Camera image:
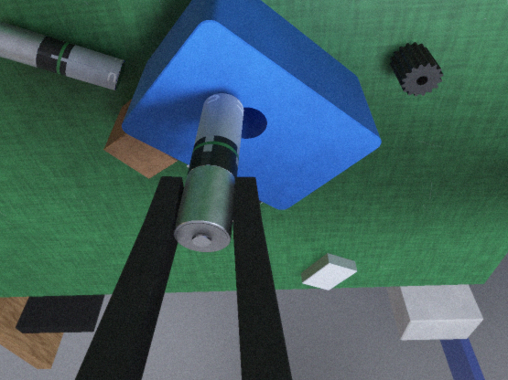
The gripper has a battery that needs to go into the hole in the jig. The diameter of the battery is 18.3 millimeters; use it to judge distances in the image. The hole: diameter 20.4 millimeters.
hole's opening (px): (246, 123)
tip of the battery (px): (223, 108)
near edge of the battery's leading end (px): (224, 92)
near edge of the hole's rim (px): (247, 107)
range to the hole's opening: 17.7 cm
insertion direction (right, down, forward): [0.01, -0.66, 0.75]
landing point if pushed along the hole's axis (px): (224, 103)

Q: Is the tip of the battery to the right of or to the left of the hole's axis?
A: left

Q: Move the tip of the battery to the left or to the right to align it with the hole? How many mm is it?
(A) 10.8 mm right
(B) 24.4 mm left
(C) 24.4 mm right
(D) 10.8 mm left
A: A

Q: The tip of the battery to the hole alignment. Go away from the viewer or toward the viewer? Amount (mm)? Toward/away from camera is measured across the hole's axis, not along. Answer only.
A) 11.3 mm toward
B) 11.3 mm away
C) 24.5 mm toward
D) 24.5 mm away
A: B

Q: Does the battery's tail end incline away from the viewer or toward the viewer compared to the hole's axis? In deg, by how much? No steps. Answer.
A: 0°

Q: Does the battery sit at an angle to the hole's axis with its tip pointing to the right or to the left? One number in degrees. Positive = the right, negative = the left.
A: 3

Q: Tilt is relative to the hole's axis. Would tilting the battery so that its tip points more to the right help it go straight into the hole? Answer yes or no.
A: no
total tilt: 3°
